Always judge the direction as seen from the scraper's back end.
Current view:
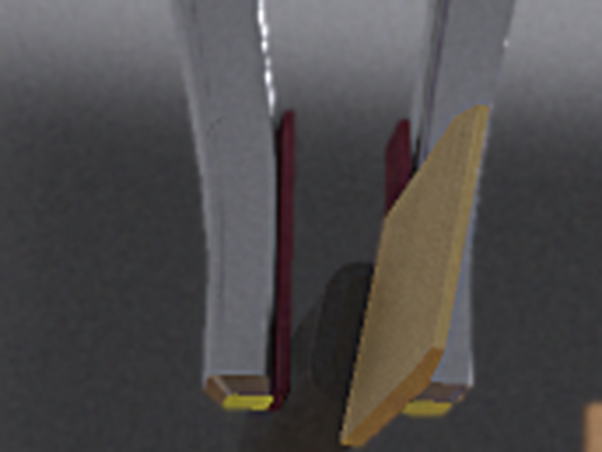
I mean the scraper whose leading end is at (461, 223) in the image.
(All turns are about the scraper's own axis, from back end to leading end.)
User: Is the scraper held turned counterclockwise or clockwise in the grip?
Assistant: counterclockwise
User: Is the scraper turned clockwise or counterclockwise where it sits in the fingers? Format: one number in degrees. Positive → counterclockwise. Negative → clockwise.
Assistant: 9.9
